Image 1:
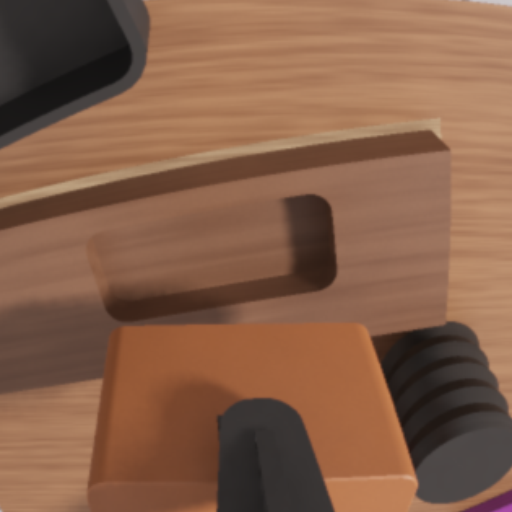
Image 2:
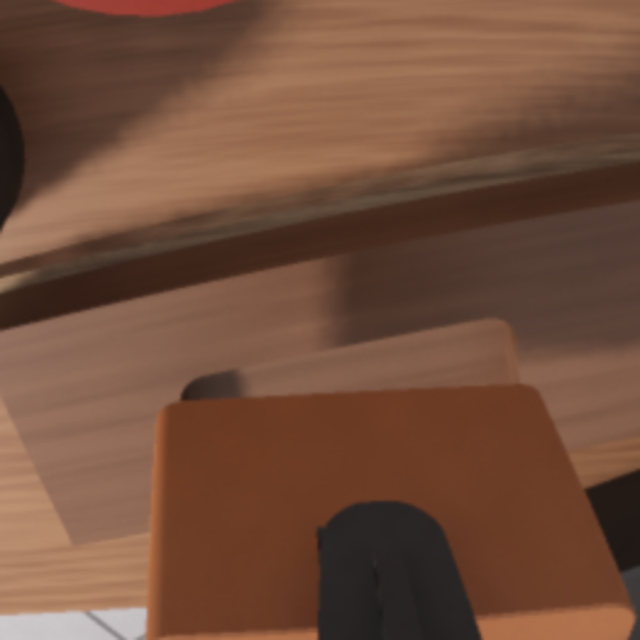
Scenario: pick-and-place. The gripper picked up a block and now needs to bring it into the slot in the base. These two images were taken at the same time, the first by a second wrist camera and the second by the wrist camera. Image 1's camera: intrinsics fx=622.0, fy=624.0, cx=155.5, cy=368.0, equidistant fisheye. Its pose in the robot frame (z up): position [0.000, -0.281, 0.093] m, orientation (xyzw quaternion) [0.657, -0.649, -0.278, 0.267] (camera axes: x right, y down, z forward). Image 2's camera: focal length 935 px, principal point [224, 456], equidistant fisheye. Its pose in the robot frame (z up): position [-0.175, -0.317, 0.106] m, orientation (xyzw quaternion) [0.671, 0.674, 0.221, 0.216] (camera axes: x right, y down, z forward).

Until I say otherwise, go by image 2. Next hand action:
Turn the block 10 deg counterclockwise, as seen from its tail end. Move the block 2 mm right and 12 mm to the far side. Then push it straight in.
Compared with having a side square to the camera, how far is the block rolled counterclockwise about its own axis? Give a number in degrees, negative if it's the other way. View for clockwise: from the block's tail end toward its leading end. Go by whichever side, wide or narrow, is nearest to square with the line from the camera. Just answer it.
-10
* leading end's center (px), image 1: [239, 366]
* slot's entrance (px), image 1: [214, 261]
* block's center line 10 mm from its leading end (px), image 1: [242, 397]
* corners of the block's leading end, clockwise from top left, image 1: [107, 325], [370, 321], [353, 402], [117, 406]
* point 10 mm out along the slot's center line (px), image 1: [215, 284]
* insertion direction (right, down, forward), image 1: [0.04, -0.66, 0.75]
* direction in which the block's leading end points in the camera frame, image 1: [0.04, -0.66, 0.75]
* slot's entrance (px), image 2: [356, 409]
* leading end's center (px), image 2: [351, 455]
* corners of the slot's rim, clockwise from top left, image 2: [172, 382], [516, 313], [522, 435], [211, 496]
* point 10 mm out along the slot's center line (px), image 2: [364, 446]
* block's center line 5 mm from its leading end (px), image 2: [355, 478]
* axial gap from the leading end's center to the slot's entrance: 25 mm
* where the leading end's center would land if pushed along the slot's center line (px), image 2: [331, 357]
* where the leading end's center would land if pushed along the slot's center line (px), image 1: [232, 299]
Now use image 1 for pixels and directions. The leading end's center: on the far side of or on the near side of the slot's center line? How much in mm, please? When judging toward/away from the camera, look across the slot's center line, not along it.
far side, 12 mm
